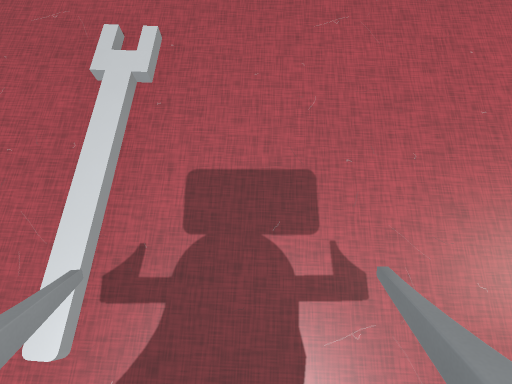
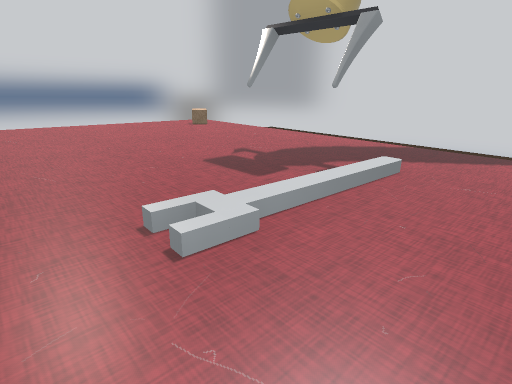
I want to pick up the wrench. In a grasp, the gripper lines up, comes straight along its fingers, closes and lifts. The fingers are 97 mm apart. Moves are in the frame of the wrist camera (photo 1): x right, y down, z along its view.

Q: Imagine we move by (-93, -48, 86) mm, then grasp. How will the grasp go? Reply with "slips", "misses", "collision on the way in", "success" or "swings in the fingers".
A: success

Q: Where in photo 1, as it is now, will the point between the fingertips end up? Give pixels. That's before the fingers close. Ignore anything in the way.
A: (86, 156)
